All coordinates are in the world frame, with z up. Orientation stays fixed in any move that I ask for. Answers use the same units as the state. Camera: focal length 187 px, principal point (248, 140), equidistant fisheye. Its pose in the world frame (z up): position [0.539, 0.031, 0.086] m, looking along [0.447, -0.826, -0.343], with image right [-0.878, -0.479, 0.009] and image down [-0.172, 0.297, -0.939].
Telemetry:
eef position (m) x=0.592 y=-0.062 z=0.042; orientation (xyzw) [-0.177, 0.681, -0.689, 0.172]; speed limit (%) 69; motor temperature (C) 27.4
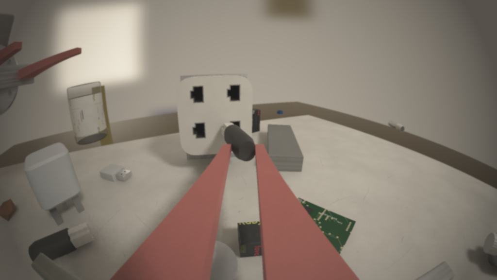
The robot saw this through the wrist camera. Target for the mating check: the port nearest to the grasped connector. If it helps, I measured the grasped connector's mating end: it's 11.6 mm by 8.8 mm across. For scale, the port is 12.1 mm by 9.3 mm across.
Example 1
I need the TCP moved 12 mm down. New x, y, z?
x=0.592 y=-0.062 z=0.030
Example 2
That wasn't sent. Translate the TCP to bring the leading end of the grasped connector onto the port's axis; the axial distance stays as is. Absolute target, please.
x=0.587 y=-0.066 z=0.042
